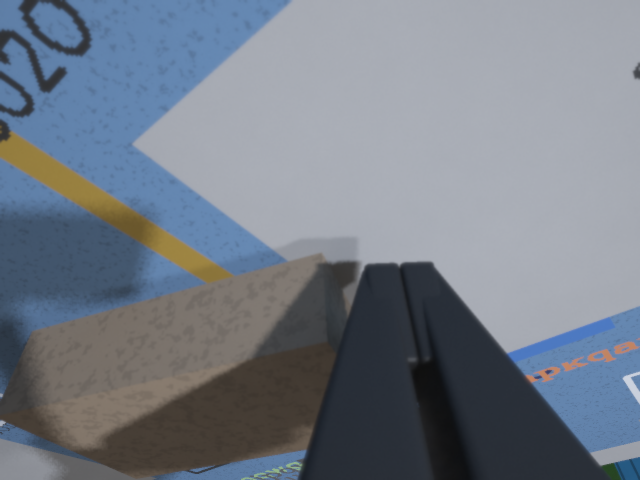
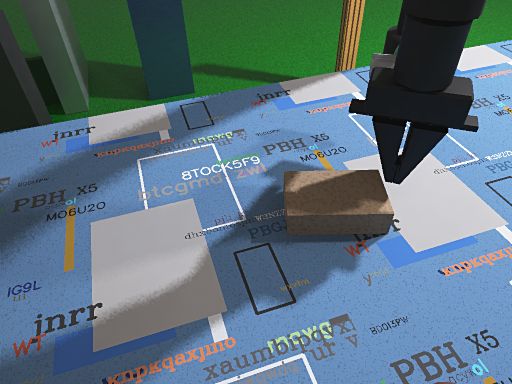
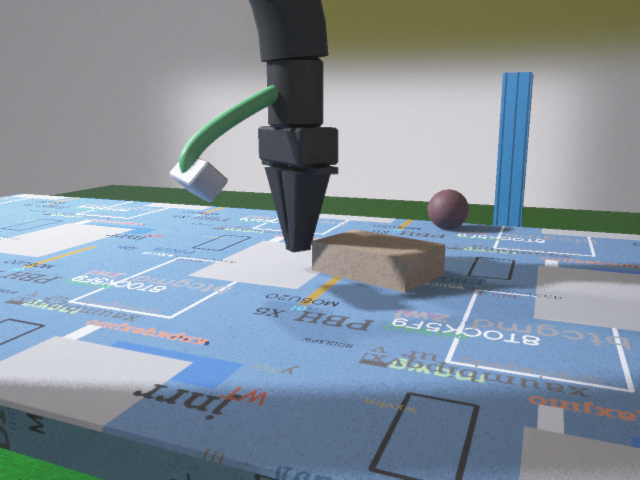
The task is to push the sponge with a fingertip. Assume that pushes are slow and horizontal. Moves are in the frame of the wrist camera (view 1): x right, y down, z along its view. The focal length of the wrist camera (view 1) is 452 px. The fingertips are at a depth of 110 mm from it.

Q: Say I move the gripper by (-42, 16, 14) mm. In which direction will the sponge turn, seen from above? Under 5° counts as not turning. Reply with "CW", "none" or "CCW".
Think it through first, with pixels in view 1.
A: The push goes from (394, 287) to (232, 339).
In view 1, it goes mostly left.
The center of mass is at (214, 383). Projected to the push's height, it's at (213, 392).
The push's line passes above the center of mass.
Pushing left, above the center of mass, turns it counterclockwise.
Answer: CCW

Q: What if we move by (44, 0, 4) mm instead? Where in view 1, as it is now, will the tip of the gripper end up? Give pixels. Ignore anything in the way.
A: (567, 285)

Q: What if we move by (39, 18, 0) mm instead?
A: (554, 361)

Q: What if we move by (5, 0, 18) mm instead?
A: (400, 280)

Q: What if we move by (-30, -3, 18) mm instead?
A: (279, 271)

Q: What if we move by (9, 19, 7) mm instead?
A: (423, 359)
